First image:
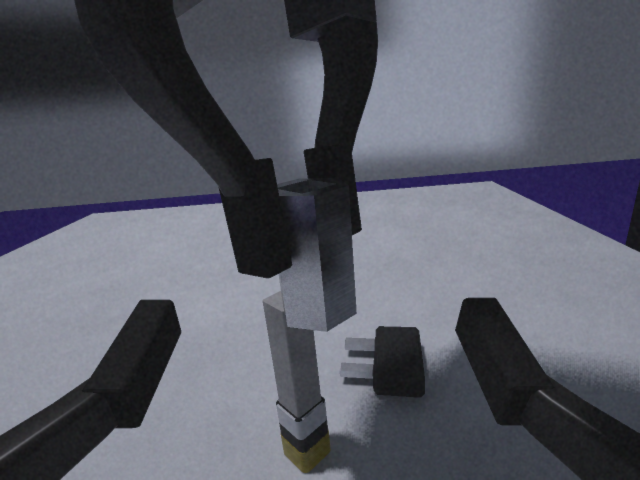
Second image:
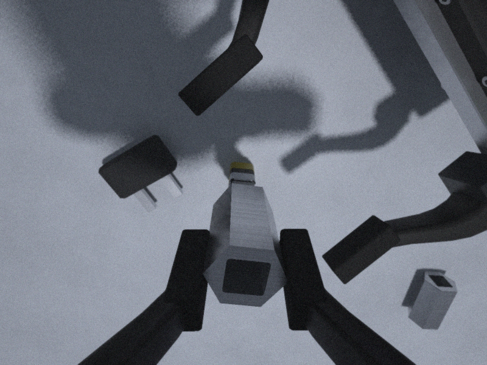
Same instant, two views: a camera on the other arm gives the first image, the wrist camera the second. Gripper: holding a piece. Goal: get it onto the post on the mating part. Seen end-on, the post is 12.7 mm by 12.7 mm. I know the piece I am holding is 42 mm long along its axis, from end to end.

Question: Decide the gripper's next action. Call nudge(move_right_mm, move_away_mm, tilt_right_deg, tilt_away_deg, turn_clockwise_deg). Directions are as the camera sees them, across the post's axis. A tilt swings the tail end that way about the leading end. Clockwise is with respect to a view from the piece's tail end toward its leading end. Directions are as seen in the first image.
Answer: nudge(-10.7, 11.1, 0, 0, -2)
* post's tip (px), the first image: (286, 298)
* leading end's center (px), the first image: (318, 310)
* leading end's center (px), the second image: (243, 207)
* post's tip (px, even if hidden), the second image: (243, 237)
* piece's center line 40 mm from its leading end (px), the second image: (245, 273)
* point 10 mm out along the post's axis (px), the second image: (243, 251)
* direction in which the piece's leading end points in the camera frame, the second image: [-0.03, -0.42, 0.91]
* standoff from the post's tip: 0.2 mm
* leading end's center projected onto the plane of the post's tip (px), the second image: (243, 207)
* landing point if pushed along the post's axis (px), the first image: (318, 310)
